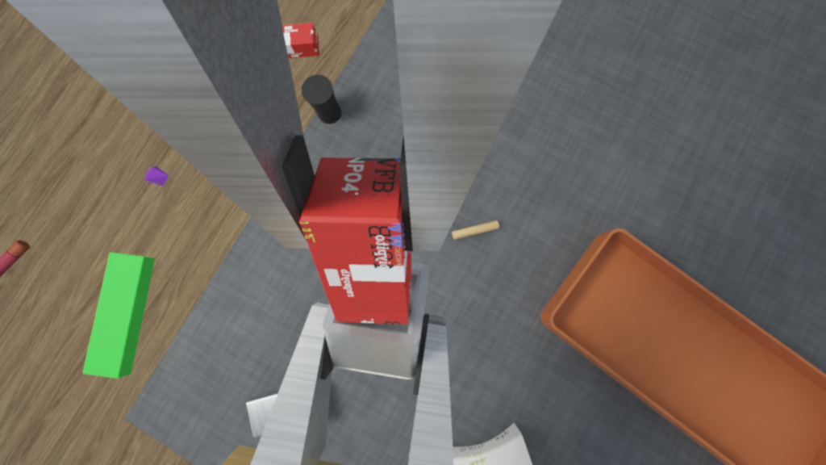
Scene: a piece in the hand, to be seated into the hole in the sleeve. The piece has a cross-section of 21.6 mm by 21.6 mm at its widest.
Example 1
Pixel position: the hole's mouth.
(379, 295)
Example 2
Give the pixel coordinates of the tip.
(376, 293)
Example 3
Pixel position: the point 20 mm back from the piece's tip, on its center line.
(369, 254)
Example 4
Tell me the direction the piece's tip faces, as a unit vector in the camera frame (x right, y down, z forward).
[0.03, 0.65, 0.76]
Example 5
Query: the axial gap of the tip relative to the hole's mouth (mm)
9
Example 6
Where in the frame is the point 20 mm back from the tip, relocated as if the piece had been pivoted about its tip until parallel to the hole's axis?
(374, 254)
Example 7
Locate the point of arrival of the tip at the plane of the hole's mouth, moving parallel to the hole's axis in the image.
(376, 307)
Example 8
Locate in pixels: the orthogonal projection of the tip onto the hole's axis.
(379, 280)
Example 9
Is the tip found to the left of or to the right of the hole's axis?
Left
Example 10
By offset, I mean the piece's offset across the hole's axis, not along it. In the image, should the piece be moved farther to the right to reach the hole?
Yes
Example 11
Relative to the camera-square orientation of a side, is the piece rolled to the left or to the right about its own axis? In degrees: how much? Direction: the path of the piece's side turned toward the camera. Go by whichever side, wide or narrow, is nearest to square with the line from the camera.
15.2 degrees left
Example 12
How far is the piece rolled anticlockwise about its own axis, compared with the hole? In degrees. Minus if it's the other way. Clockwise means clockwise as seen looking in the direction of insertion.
5.5
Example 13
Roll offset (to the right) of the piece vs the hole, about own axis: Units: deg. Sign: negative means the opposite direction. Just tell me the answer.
5.5
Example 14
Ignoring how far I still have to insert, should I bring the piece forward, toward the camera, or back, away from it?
I should bring it back.
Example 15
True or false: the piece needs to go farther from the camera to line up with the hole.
True
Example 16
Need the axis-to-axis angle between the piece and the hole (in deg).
4.2
